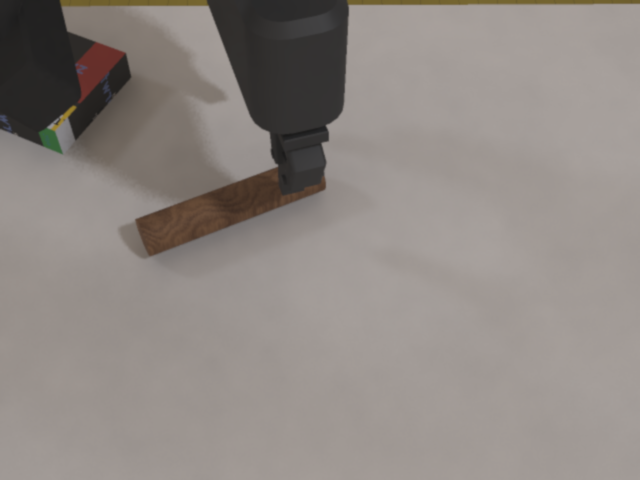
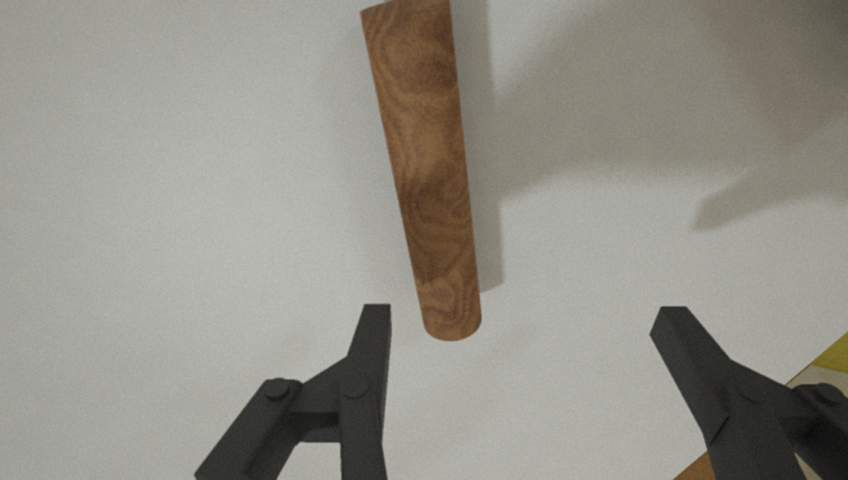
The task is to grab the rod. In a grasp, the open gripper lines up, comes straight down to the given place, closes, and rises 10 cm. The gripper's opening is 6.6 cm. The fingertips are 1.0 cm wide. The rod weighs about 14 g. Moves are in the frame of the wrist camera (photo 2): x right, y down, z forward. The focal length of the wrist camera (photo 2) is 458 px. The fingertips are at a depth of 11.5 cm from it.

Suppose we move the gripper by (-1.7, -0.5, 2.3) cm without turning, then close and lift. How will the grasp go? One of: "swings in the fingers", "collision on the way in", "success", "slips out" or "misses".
success

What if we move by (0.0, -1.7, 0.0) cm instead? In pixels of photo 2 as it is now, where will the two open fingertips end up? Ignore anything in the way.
(391, 252) and (654, 254)

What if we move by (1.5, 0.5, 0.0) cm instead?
(450, 337) and (713, 340)

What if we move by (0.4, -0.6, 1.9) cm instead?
(408, 288) and (633, 290)

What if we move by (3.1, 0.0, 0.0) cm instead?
(516, 318) and (779, 321)

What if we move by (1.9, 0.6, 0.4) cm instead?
(465, 340) and (718, 342)
